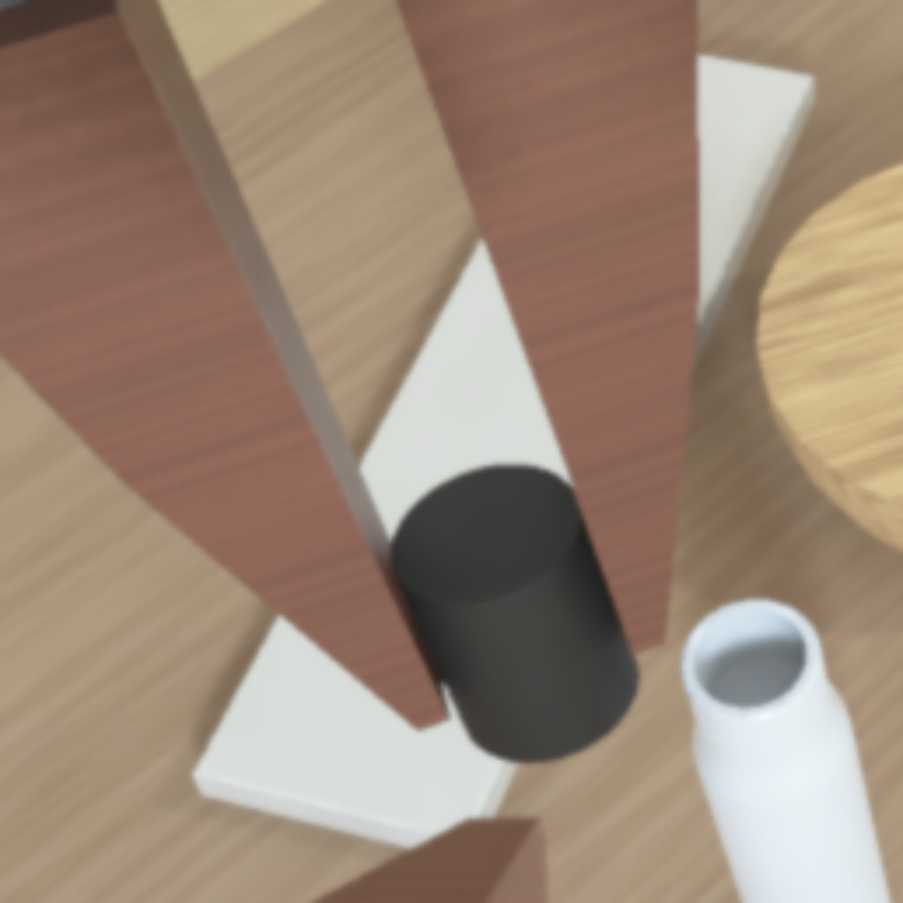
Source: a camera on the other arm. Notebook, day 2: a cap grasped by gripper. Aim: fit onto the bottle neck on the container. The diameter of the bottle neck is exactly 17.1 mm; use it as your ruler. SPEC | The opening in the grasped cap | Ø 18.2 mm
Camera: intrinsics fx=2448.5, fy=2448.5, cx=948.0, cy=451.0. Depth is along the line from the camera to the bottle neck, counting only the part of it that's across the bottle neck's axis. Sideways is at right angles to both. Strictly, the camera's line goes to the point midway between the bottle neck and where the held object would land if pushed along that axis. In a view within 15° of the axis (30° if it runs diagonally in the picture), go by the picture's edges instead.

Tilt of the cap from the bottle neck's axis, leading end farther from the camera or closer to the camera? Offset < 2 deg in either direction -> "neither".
closer
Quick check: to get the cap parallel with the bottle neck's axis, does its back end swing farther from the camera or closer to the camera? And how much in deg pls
closer, 11 deg
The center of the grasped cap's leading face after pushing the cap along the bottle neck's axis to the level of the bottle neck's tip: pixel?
(554, 702)
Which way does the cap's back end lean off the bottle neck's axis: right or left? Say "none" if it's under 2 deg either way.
none
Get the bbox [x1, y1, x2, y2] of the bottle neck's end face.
[680, 599, 819, 719]
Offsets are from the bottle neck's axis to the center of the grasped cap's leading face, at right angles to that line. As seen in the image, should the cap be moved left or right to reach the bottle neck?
Right
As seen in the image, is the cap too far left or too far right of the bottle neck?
Too far left
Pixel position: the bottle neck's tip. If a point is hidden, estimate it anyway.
(750, 658)
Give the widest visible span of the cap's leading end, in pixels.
185 px
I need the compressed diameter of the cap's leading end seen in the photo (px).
130 px
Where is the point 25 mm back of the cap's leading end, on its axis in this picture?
(493, 550)
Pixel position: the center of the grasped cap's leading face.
(550, 693)
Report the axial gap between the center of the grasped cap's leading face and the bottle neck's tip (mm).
2.2 mm
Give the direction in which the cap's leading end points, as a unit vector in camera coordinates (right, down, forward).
[0.15, 0.72, 0.68]
